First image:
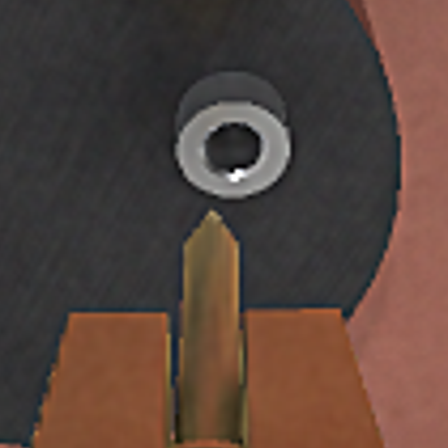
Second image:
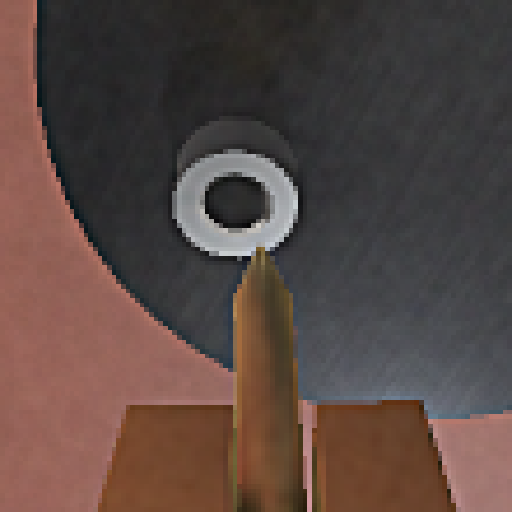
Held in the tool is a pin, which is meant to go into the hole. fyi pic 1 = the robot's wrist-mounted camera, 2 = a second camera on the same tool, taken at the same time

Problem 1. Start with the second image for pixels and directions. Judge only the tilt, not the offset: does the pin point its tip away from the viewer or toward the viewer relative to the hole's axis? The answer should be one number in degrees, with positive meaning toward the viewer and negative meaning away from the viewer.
6
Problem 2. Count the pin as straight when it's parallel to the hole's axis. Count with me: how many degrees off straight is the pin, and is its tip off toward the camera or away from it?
6 degrees, toward the camera.
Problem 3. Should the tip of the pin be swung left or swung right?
It should be swung right.
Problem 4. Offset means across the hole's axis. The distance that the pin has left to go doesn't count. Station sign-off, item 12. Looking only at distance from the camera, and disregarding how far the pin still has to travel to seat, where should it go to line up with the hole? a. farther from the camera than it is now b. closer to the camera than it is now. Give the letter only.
a
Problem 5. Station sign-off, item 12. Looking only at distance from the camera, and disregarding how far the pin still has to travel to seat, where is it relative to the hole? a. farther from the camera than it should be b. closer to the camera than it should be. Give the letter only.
b
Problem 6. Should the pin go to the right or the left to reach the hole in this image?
The left
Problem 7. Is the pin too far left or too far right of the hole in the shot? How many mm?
Right, 2.7 mm
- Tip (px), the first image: (212, 213)
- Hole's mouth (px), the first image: (233, 150)
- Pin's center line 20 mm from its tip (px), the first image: (210, 307)
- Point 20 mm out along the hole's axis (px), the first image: (239, 246)
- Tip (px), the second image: (260, 248)
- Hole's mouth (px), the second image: (235, 205)
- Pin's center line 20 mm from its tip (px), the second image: (266, 384)
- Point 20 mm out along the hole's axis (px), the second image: (232, 310)
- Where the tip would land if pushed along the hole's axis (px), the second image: (260, 193)
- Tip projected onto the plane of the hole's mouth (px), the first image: (210, 161)
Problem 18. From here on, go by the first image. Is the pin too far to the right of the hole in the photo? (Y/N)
N
